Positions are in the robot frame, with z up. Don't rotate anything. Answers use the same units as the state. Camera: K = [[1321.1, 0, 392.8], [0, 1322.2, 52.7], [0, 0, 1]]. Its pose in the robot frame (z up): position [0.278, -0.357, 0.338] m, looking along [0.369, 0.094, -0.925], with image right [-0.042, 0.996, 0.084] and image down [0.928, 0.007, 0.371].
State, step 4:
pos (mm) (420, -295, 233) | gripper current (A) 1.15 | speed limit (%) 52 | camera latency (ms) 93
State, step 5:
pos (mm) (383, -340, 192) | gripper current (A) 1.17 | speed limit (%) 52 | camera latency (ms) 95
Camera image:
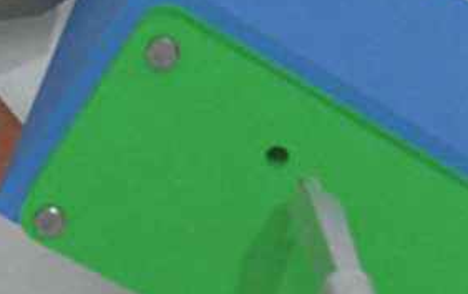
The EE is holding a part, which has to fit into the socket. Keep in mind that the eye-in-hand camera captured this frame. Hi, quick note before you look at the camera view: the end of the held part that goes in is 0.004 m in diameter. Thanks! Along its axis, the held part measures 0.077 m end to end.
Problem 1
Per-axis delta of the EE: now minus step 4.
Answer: (-37, -45, -41)
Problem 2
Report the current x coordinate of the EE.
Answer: 383
